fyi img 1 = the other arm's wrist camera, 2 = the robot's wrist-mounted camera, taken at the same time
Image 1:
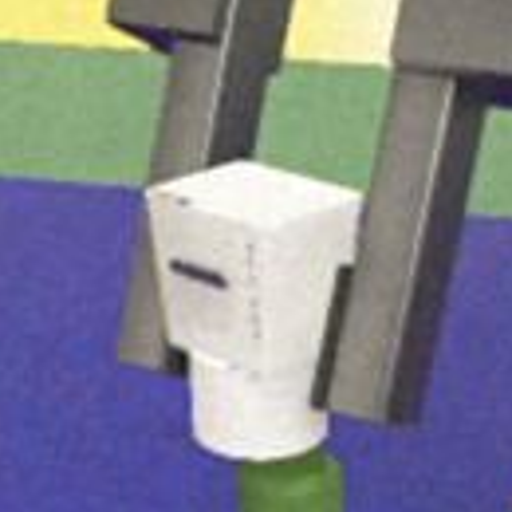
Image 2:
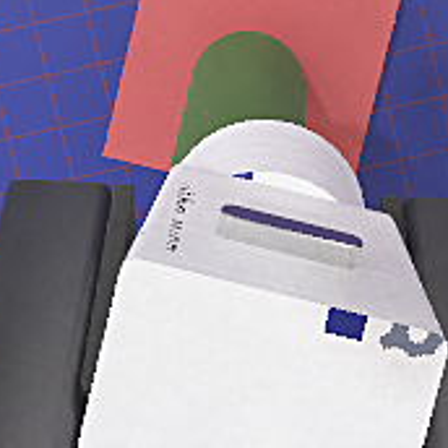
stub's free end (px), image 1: (288, 460)
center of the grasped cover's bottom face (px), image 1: (261, 429)
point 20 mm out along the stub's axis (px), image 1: (284, 353)
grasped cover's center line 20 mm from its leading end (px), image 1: (257, 319)
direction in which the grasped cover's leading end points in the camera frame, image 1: [-0.03, 0.85, 0.52]
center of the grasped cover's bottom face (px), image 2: (265, 215)
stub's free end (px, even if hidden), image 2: (237, 218)
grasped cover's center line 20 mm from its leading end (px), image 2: (260, 300)
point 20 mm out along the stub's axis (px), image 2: (231, 298)
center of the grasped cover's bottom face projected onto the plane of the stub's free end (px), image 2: (265, 193)
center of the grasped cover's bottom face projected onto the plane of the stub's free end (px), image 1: (262, 463)
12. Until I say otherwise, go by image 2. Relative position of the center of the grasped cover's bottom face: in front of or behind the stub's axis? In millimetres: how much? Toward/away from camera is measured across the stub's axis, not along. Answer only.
3.2 mm in front
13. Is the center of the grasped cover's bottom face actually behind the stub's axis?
no
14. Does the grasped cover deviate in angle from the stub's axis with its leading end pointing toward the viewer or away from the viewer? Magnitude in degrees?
0°
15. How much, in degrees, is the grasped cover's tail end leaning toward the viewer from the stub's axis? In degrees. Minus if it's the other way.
0
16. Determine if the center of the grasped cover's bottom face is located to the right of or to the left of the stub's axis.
right
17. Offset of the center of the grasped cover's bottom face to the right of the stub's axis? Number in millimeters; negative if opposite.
3.2
